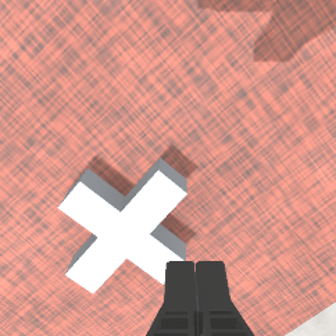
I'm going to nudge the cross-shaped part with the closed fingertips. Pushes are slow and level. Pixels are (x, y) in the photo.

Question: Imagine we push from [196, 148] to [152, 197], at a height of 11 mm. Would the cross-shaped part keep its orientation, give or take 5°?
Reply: Yes
